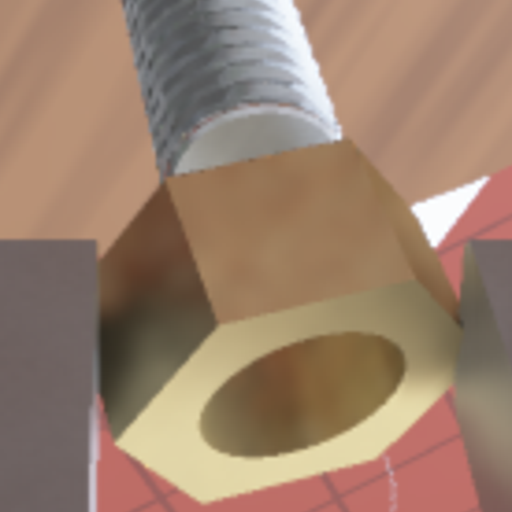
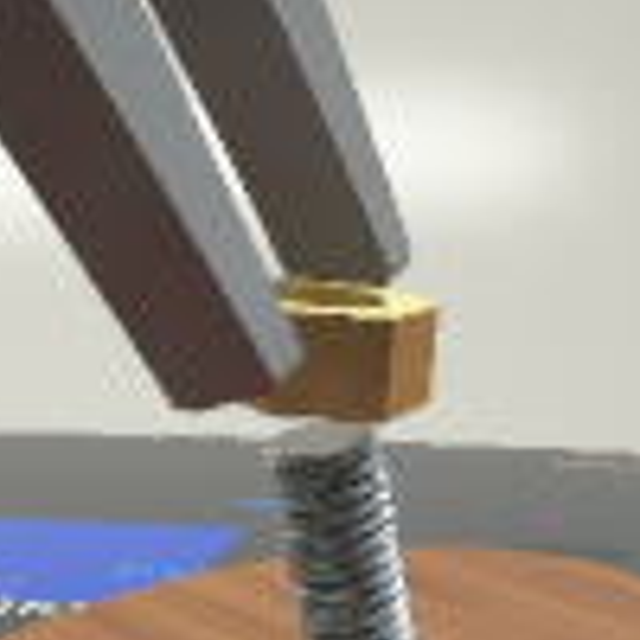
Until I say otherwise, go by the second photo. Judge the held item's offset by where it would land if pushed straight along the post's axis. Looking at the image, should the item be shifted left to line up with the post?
Yes
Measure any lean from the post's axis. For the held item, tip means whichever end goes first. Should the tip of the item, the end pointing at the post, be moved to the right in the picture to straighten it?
Yes
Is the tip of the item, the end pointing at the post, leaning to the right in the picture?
No
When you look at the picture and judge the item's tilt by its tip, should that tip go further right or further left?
The tip should go further right.
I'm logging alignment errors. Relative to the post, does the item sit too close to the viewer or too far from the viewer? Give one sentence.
It sits too close to the viewer.
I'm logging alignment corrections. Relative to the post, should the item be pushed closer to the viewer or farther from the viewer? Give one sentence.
It should be pushed farther from the viewer.
